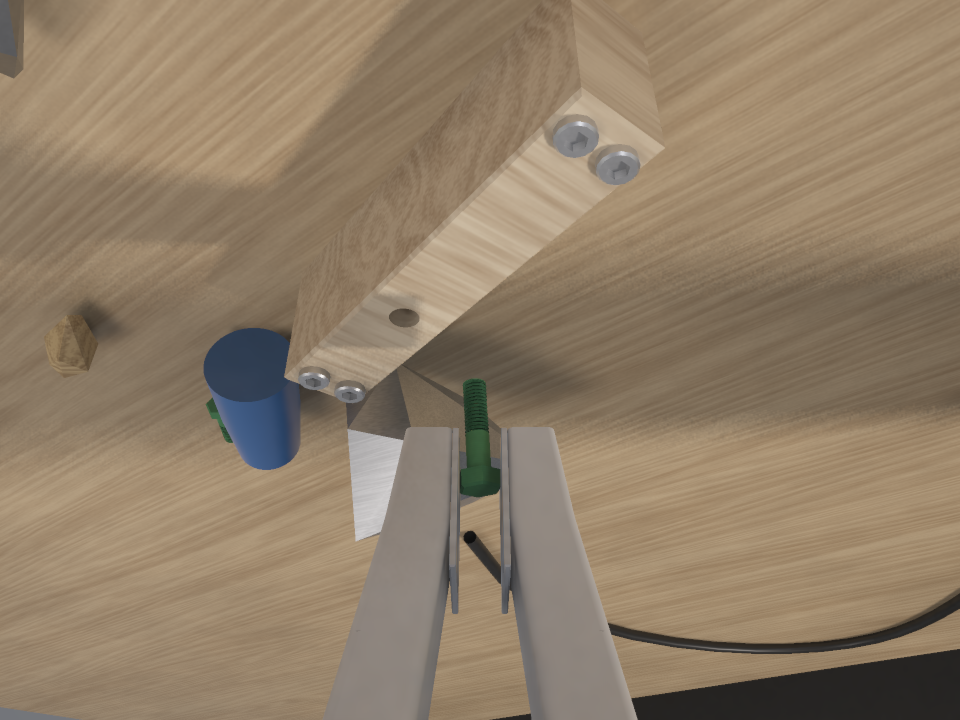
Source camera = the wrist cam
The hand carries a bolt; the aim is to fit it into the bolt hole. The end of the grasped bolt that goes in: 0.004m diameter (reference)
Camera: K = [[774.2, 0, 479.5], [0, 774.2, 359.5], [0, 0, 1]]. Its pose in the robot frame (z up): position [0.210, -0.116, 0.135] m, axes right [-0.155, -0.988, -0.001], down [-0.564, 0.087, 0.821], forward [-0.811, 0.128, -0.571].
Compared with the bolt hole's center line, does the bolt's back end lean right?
Yes
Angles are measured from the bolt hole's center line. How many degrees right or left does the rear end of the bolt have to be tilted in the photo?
4° left.
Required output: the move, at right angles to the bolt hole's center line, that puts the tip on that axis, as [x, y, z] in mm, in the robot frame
[0.5, 12.8, 0.0]
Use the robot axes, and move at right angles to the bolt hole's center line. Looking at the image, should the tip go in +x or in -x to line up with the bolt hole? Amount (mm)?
+x, 0.5 mm
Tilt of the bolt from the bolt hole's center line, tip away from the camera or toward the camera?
Toward
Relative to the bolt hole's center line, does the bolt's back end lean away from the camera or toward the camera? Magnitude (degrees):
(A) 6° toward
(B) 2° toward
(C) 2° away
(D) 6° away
D
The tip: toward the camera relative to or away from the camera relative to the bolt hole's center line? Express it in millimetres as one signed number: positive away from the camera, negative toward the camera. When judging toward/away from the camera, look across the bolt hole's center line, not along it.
-2.3
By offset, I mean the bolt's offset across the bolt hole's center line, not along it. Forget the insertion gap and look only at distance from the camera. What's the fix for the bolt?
Move it away from the camera.
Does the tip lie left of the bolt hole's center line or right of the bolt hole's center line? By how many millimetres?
Right, 12.6 mm
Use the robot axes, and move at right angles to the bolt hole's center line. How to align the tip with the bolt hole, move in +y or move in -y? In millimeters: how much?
+y, 12.8 mm
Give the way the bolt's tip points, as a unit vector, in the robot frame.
[0.11, 0.04, -0.99]
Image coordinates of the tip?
(474, 383)
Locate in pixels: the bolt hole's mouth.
(404, 318)
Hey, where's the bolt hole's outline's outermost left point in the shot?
(388, 317)
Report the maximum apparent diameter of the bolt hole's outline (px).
31 px
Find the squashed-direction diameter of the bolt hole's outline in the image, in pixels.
19 px
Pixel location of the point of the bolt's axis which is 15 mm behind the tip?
(479, 467)
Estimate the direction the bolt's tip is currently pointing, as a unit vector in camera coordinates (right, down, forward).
[-0.05, -0.87, 0.48]
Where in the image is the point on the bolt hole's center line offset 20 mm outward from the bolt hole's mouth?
(397, 413)
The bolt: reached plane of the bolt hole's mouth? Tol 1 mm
No
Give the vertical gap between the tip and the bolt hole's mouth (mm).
15.0 mm
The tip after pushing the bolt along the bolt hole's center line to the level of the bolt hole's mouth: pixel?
(474, 313)
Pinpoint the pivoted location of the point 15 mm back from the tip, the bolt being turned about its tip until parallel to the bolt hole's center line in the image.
(473, 463)
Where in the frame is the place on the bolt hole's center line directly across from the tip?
(399, 388)
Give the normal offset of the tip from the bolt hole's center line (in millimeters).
12.8 mm
